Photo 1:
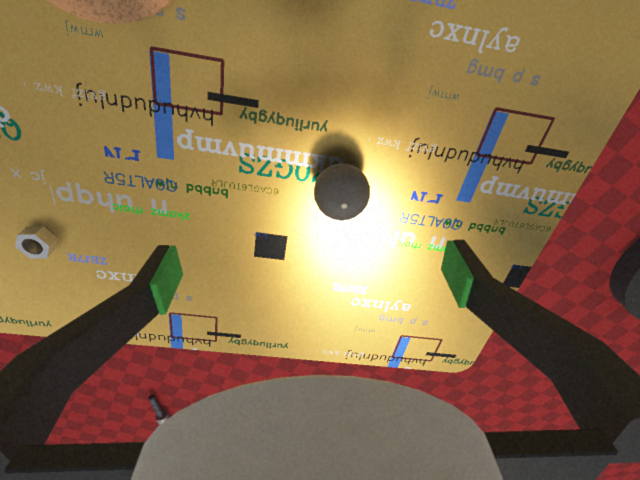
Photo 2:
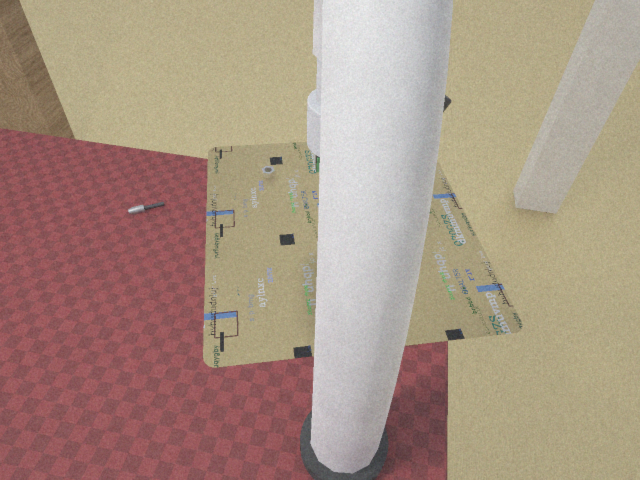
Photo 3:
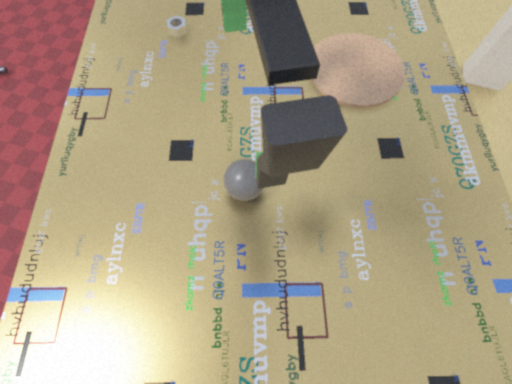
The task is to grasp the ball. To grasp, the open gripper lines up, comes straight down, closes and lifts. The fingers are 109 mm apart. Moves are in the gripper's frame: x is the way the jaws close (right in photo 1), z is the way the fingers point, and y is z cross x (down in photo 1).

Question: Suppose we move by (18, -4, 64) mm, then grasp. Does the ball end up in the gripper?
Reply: No.

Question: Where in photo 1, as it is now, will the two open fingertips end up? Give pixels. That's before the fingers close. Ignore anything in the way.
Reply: (243, 183) and (441, 180)

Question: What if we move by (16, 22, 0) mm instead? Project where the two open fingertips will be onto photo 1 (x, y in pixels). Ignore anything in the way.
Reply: (226, 299) and (469, 293)

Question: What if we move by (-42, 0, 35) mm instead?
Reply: (113, 217) and (337, 214)

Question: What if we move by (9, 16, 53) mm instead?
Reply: (229, 225) and (425, 222)

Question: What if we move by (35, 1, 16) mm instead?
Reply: (268, 239) and (508, 235)

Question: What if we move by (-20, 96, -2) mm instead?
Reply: (178, 403) and (377, 398)

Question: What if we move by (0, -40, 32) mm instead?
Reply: (181, 139) and (437, 136)

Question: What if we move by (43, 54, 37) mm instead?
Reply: (292, 294) and (480, 290)

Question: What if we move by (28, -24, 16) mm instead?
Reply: (246, 188) and (506, 184)
